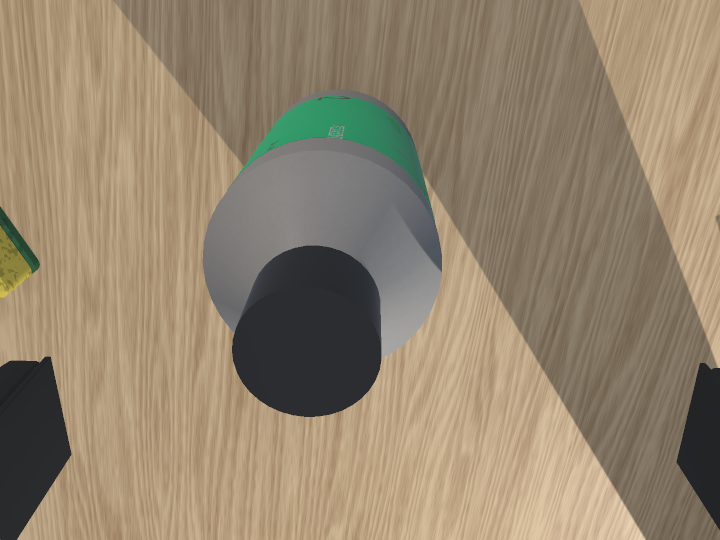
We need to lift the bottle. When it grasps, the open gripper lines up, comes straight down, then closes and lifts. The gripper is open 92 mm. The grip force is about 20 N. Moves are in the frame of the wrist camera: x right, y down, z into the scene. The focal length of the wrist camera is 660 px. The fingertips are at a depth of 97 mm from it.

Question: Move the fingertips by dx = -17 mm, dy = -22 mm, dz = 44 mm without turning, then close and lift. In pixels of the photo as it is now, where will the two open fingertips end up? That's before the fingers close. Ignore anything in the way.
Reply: [73, 264] and [502, 267]

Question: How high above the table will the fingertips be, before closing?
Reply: 112 mm

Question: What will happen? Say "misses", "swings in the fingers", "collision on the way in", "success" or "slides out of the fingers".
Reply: success

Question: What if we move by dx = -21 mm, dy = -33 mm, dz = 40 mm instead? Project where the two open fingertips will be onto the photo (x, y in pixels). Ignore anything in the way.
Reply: [46, 211] and [488, 213]

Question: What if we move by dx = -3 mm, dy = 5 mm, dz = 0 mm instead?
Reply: [38, 441] and [663, 449]

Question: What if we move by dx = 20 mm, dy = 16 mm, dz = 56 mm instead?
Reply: [255, 424] and [652, 429]

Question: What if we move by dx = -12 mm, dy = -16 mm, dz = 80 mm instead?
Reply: [151, 284] and [493, 287]

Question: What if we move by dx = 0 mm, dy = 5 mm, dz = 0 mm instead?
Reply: [62, 443] and [687, 451]
